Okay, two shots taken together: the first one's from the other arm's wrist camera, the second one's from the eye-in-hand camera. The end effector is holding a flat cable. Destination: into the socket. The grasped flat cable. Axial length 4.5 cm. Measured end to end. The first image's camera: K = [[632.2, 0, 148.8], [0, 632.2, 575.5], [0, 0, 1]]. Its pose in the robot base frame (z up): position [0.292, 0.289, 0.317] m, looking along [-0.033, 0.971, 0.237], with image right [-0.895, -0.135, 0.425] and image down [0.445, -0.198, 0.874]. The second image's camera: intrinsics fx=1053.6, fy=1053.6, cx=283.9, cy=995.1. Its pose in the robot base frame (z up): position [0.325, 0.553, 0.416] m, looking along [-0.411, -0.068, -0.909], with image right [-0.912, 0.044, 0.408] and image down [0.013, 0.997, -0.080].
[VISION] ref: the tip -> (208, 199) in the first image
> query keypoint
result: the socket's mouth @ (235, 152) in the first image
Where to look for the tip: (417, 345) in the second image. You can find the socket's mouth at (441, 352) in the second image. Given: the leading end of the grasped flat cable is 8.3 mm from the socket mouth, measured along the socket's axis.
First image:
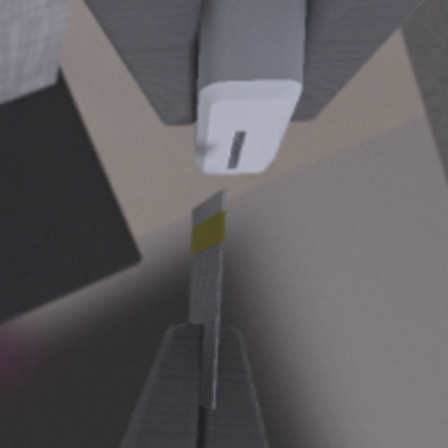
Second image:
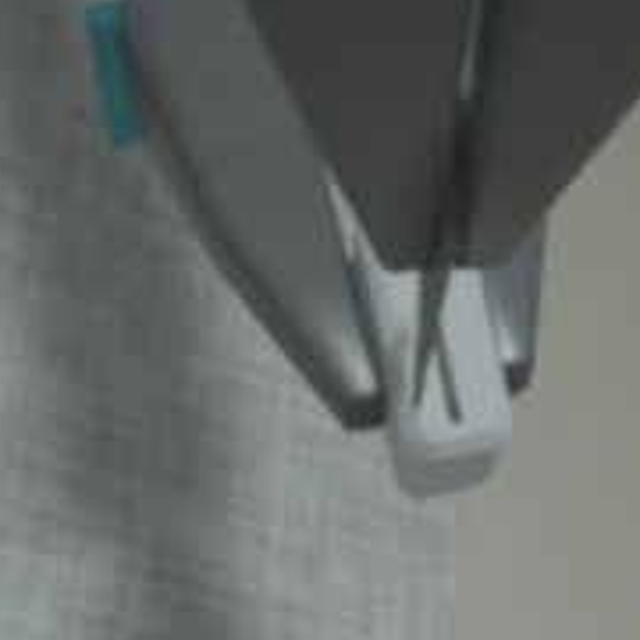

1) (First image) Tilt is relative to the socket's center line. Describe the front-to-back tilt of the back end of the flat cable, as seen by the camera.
Leaning away from the camera
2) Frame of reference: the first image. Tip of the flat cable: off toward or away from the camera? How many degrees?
Toward, 3°
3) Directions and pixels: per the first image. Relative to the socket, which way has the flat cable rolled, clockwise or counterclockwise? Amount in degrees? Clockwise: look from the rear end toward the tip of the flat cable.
clockwise, 15 degrees
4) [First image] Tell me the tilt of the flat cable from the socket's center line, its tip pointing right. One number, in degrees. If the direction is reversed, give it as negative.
+2
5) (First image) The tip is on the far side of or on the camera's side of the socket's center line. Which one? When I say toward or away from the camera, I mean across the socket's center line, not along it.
far side
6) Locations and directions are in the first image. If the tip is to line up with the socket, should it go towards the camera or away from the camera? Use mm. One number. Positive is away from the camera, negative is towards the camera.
-2.3
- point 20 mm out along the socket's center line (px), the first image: (233, 254)
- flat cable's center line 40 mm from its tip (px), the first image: (200, 385)
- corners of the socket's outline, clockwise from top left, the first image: (235, 131), (245, 131), (235, 170), (227, 170)
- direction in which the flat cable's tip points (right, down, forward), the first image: [0.02, -0.94, -0.34]
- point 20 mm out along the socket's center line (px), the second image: (462, 271)
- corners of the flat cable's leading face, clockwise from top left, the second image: (418, 271), (424, 271), (417, 419), (410, 419)
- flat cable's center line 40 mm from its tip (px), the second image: (456, 165)
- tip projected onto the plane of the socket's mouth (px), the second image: (410, 376)
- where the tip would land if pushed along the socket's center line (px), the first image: (208, 157)
